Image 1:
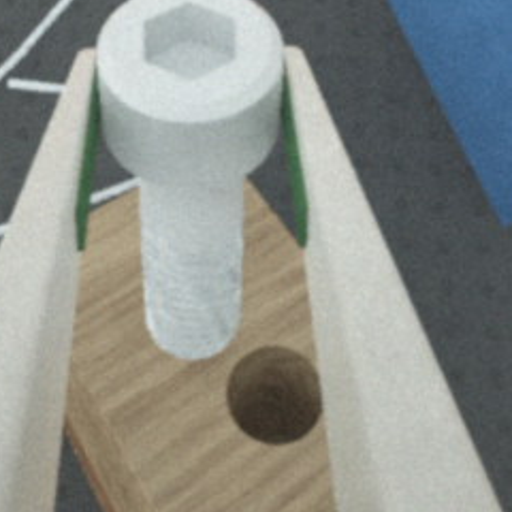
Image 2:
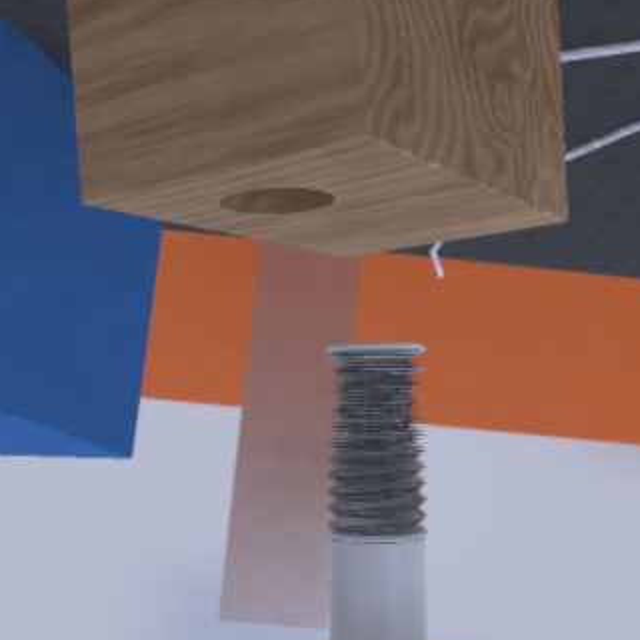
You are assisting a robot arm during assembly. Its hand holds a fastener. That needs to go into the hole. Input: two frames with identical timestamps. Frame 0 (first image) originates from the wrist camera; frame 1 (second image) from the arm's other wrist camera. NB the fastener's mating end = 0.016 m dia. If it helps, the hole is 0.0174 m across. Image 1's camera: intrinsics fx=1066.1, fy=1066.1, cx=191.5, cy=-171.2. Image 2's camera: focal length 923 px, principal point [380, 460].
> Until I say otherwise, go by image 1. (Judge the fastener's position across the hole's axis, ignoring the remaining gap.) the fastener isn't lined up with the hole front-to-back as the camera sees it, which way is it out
back, away from the camera

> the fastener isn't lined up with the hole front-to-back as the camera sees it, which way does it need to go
forward, toward the camera

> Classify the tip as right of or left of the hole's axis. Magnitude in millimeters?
left, 13.3 mm

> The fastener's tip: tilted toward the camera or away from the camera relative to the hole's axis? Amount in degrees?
toward, 1°

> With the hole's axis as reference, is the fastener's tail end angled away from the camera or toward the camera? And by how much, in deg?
away, 1°

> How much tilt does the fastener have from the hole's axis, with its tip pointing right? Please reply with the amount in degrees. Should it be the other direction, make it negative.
-3

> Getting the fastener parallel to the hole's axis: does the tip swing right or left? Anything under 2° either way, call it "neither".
right
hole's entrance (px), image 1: [275, 393]
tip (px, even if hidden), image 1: [192, 315]
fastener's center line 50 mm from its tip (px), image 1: [190, 116]
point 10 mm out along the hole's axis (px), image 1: [274, 364]
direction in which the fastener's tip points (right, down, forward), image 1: [0.01, 0.82, 0.57]
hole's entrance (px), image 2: [277, 201]
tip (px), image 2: [375, 344]
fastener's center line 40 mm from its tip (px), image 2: [377, 598]
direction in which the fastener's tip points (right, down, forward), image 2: [-0.01, -1.00, -0.08]
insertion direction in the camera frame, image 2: [-0.06, -1.00, -0.06]
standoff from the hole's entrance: 21.9 mm
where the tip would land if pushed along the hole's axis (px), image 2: [366, 200]
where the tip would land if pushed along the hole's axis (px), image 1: [199, 381]

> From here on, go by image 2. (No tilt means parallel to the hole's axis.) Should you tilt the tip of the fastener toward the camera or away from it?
away

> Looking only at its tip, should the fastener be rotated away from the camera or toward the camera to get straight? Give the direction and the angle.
Away from the camera, 2°
